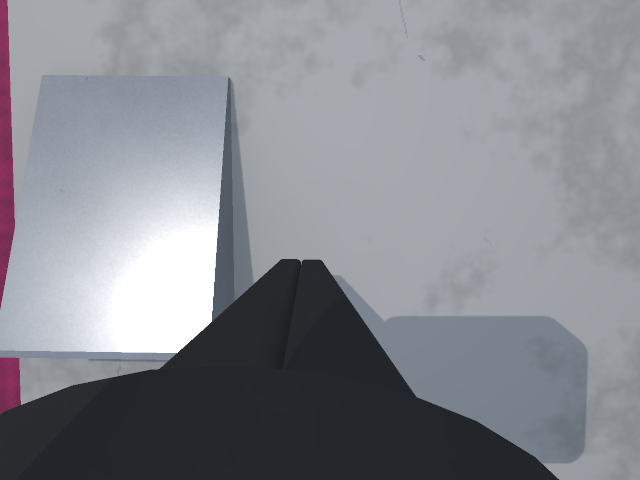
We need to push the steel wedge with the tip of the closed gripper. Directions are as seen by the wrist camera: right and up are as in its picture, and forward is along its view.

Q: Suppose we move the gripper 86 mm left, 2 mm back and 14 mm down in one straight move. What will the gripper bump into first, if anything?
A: The steel wedge

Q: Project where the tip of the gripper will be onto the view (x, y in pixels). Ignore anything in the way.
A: [4, 318]

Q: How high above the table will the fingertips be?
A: 24 mm

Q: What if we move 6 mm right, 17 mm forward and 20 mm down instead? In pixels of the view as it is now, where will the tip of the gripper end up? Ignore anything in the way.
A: [321, 325]

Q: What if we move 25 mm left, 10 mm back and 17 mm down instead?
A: [206, 336]

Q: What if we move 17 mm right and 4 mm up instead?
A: [357, 257]
